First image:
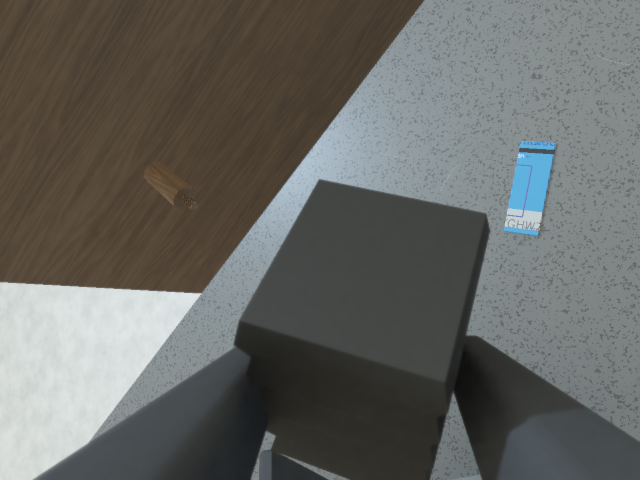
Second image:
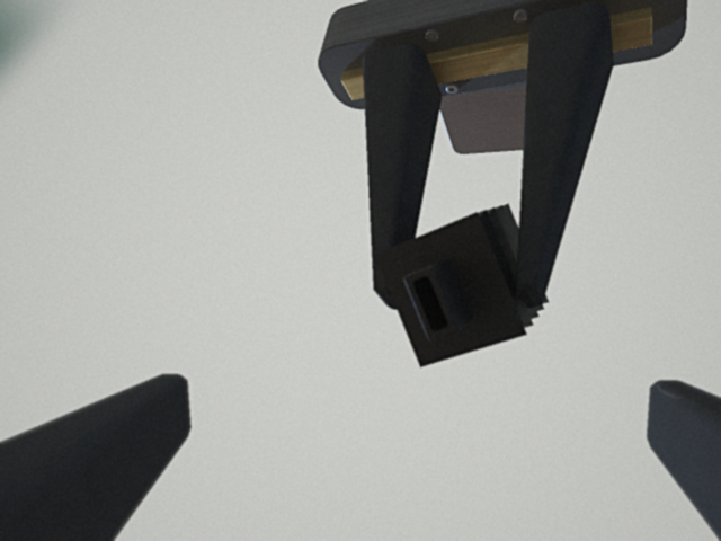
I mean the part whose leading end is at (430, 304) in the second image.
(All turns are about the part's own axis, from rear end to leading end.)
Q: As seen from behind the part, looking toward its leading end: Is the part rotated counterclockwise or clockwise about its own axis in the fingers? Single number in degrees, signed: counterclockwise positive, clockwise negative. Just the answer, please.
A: -18
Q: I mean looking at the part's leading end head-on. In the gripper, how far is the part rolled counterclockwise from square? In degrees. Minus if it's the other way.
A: 18
